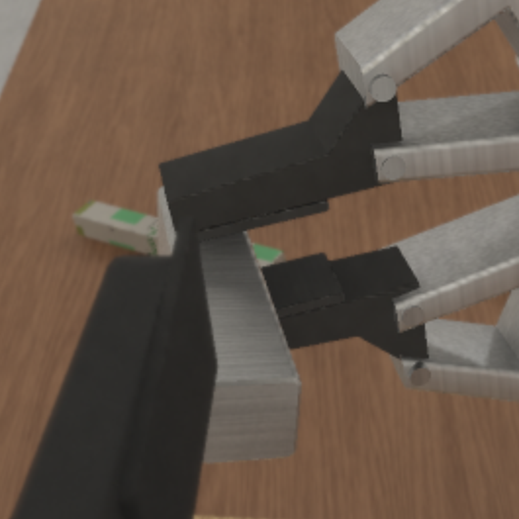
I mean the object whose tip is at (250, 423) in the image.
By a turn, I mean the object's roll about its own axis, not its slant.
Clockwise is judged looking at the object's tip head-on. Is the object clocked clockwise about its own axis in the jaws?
yes

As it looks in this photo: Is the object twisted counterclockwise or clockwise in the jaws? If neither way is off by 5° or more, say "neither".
clockwise

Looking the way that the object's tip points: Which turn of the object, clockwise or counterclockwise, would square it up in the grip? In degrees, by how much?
clockwise, 13.9°
